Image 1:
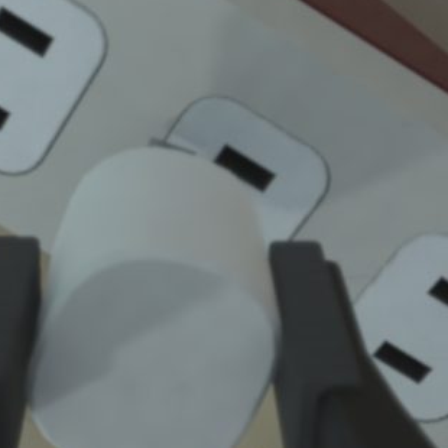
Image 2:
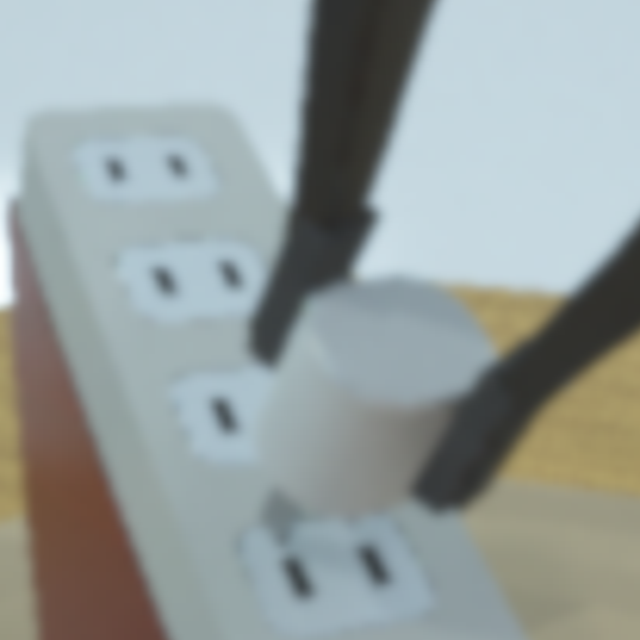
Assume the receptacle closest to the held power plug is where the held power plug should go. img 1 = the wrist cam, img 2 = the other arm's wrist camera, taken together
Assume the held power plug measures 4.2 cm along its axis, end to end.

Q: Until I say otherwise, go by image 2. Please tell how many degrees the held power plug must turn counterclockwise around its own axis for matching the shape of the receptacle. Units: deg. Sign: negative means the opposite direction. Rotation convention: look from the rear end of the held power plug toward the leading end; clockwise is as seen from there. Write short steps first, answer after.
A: Across its leading end, its midline runs from (296, 504) to (316, 537)
Matched to the receptacle, that would run from (299, 504) to (312, 537)
So it's rolled about 11° counterclockwise
Final answer: -11
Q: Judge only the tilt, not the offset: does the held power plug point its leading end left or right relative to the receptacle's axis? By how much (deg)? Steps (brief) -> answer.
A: Leading end at (306, 520)
30 mm back along its center line: (372, 394)
If it were straight, that would be at (350, 377)
The difference has a component of 26.5 px right
At about 7.26 px/mm, that's 26.5 / 7.26 = 3.7 mm
Its rear end leans asin(3.7 / 30) = 7° that way, so its leading end points left
Final answer: 7° left
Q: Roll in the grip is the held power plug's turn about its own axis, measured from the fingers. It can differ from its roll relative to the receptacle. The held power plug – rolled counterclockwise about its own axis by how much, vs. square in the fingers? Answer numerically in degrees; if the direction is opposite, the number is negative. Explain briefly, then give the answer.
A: Across its leading end, its midline runs from (296, 504) to (316, 537)
Square in the fingers, that would run from (291, 507) to (321, 534)
So it's rolled about 19° clockwise
Final answer: -19
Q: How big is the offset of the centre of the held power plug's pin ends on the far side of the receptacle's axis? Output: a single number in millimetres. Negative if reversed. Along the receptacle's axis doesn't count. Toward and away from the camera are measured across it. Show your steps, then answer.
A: Image 2: leading end at (306, 520), receptacle at (336, 571)
Image 1: leading end at (154, 188), receptacle at (219, 203)
Let g be the gap along the axis, d the offset away from image 2's camera, and s the offset to the right in image 2
s ≈ -6.7 mm
In image 2 it looks 5.8 mm out along the axis: 0.67 g + 0.74 d + 0.02 s = 5.8
In image 1 it looks -0.3 mm out along the axis: 0.45 g - 0.75 d - 0.48 s = -0.3
Solving: g = 2.2 mm, d = 6.0 mm
Final answer: 6.0
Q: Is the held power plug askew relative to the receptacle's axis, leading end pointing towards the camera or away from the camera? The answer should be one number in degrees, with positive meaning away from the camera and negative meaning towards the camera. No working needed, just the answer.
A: 3
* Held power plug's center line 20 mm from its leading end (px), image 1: (153, 262)
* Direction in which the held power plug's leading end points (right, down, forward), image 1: [0.02, -0.39, 0.92]
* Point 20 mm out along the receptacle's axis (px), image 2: (367, 481)
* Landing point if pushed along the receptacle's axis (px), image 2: (303, 530)
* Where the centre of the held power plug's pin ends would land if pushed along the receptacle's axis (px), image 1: (157, 182)
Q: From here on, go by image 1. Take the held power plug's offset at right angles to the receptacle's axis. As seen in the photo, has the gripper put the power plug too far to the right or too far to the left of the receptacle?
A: It has put it too far to the left.
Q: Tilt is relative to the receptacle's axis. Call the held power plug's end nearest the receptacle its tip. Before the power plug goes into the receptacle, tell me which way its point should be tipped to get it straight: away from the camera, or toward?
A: Toward
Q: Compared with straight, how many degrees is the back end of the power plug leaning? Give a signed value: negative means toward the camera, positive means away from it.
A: -2°
